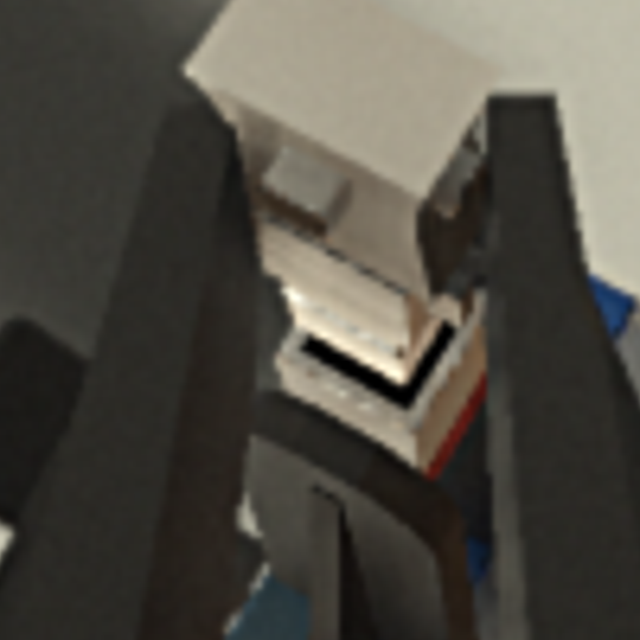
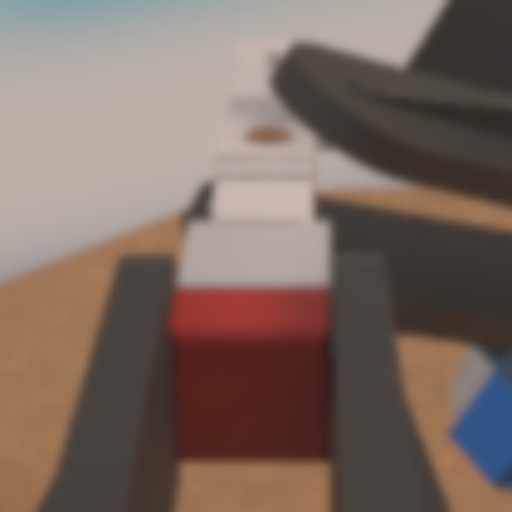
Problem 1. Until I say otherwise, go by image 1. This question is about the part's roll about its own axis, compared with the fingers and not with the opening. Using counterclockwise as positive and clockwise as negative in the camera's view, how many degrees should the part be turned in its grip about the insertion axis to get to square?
+31°

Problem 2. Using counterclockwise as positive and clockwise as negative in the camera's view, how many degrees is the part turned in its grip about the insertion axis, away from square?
-31°

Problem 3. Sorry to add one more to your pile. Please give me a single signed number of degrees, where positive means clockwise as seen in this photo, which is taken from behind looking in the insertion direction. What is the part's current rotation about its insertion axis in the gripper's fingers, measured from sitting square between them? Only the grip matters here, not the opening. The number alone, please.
31
